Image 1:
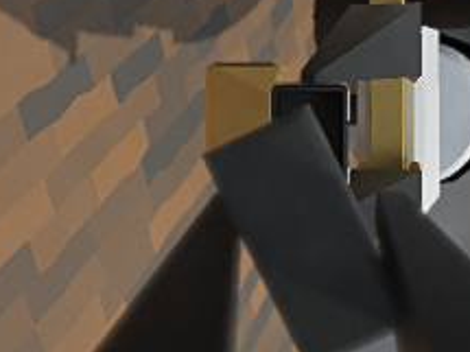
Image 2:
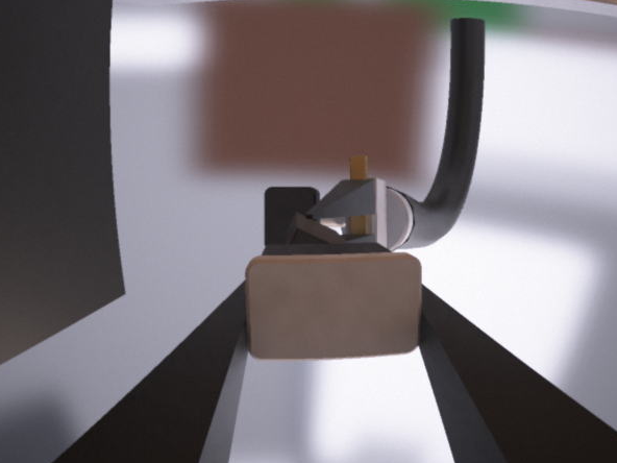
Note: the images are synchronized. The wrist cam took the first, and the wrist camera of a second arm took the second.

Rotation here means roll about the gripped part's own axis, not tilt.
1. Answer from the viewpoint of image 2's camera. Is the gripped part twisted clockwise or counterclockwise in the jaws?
clockwise
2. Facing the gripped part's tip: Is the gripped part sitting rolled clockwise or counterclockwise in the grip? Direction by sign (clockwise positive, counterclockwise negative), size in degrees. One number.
26
